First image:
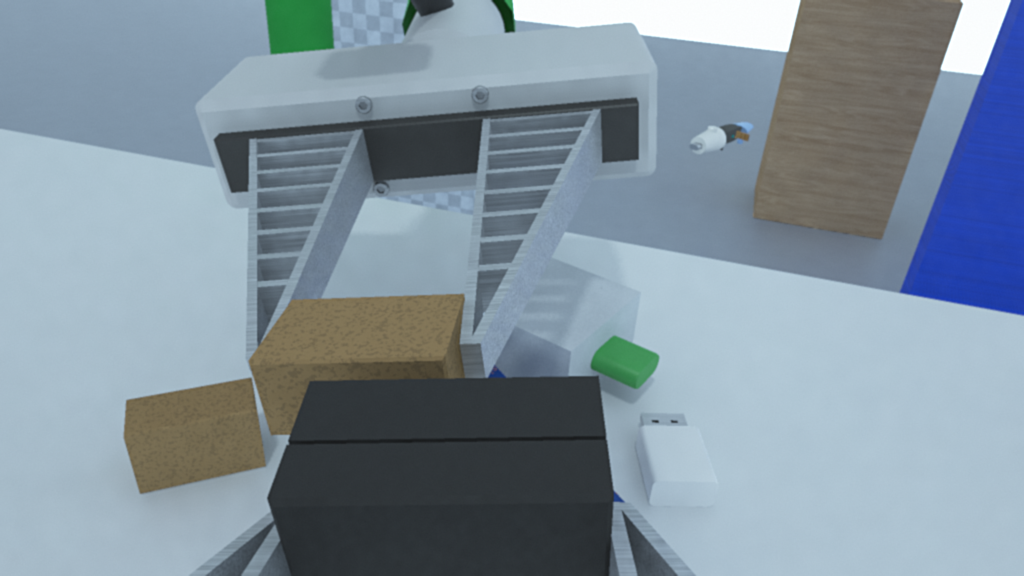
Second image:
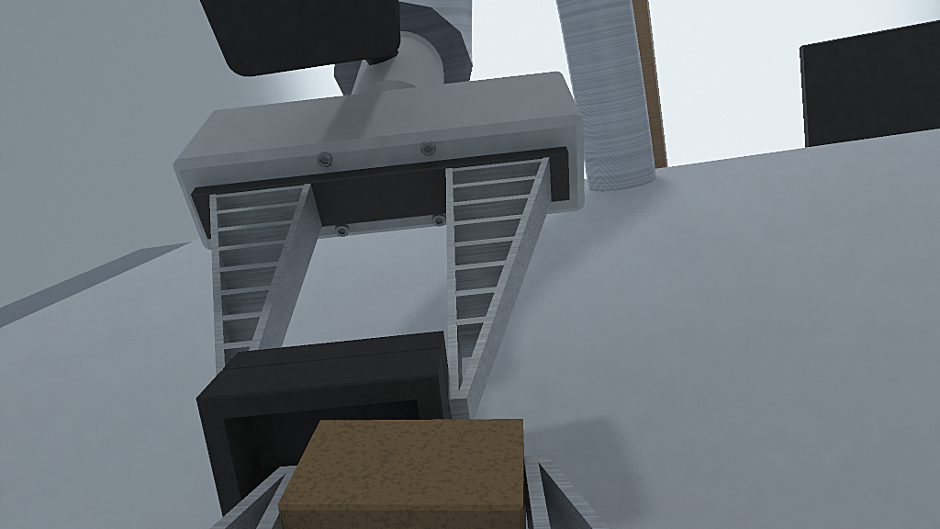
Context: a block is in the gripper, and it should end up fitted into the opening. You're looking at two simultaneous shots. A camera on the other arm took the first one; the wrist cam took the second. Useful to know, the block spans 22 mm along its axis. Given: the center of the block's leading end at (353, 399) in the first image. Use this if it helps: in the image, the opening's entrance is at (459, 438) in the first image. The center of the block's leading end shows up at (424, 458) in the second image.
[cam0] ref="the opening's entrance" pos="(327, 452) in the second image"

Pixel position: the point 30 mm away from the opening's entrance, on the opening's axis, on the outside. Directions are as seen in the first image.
(470, 328)
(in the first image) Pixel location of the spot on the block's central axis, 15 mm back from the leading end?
(375, 351)
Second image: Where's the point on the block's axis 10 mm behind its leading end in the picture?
(415, 496)
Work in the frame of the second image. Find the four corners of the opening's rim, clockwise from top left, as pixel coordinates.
(223, 418), (416, 399), (428, 485), (241, 503)
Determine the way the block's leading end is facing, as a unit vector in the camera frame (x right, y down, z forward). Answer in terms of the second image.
[0.07, -0.33, 0.94]
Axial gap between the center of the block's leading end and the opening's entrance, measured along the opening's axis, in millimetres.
8.2 mm
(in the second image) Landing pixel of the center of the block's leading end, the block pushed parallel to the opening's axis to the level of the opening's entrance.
(427, 435)
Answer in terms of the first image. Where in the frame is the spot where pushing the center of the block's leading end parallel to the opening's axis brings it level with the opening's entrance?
(343, 433)
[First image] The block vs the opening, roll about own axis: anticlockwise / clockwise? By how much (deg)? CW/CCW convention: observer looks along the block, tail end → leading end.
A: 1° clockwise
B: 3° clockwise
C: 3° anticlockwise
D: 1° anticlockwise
B
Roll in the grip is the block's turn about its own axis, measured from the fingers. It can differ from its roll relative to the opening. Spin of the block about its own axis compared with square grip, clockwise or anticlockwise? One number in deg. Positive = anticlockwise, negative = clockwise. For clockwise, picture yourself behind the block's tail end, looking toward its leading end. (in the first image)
0
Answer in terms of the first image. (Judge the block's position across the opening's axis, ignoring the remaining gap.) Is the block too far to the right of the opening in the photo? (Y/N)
N
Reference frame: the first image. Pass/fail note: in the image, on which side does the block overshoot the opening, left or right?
Left
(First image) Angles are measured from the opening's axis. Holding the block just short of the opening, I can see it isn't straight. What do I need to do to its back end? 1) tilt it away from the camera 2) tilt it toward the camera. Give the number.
2
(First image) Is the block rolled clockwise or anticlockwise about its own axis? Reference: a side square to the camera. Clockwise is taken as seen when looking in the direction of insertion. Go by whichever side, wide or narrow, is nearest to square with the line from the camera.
Clockwise
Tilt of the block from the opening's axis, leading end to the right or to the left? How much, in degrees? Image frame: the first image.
5° left
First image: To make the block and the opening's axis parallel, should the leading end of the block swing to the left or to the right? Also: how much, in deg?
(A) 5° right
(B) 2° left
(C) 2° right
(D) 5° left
A
